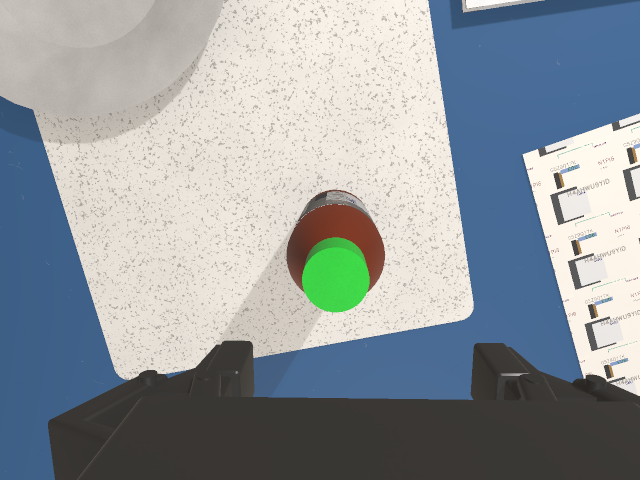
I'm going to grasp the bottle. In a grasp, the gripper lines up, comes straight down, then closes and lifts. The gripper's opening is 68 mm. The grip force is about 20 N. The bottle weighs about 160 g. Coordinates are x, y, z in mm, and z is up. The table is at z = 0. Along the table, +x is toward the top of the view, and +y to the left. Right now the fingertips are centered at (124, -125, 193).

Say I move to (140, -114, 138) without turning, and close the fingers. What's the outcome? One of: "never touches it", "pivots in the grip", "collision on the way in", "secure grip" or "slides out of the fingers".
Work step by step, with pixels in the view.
Open fingertips: (250, 271) and (410, 272)
Their height above the table: 138 mm
Way in: clear.
The fingers overlap it by 4 mm from their tips.
Width at the pads: 27 mm
Once gripped, the pads press on it head-on.
Weight: about 160 g
Center of mass: (335, 241), 2 mm horizontally from the middle of where it's gripped
The pads can hold that.
Answer: secure grip
